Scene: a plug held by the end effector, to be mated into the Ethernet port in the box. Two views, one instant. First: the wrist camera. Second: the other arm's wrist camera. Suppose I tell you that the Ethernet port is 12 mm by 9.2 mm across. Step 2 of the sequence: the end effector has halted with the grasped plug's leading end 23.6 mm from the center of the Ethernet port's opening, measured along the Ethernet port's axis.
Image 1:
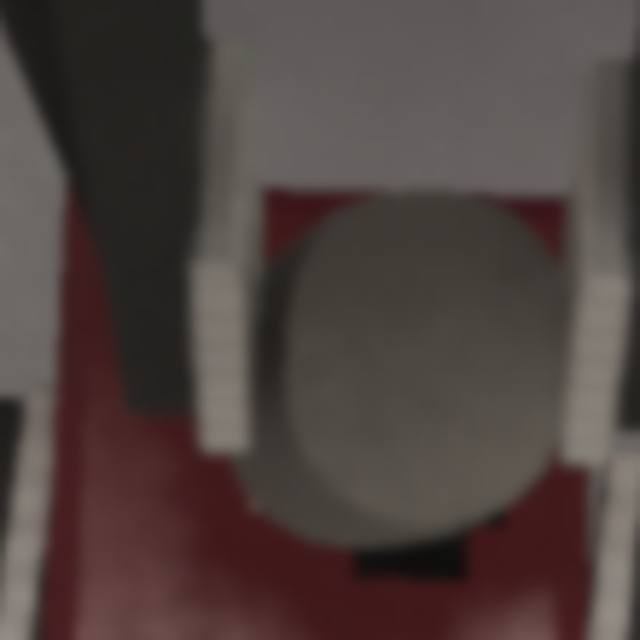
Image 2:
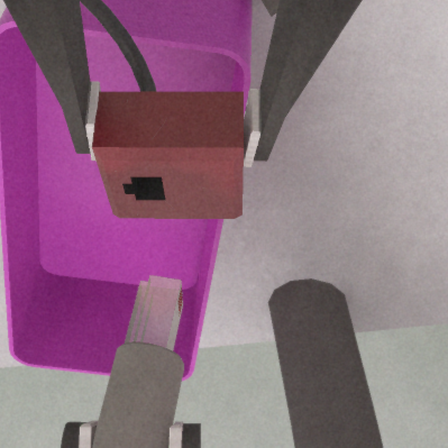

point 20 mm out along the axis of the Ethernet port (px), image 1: (416, 422)
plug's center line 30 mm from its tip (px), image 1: (406, 367)
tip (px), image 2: (167, 289)
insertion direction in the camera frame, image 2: [0.01, -0.85, 0.52]

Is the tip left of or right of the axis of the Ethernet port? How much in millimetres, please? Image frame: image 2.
right, 5.4 mm

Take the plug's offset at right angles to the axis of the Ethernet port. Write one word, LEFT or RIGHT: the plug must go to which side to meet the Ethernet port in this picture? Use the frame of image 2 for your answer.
LEFT
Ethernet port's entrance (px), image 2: (148, 188)
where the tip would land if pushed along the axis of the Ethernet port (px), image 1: (320, 477)
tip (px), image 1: (316, 407)
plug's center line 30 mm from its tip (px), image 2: (133, 434)
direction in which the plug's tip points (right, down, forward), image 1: [-0.23, 0.09, 0.97]
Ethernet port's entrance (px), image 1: (412, 480)
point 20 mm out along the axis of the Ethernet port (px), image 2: (142, 272)

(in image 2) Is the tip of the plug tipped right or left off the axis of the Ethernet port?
right

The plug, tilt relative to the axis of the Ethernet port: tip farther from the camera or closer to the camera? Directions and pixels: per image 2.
farther

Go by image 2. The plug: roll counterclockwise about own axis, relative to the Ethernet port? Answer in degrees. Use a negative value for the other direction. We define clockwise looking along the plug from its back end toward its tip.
-0.8
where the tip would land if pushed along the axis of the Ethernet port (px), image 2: (172, 189)

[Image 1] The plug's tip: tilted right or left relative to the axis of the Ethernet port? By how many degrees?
left, 8.7 deg
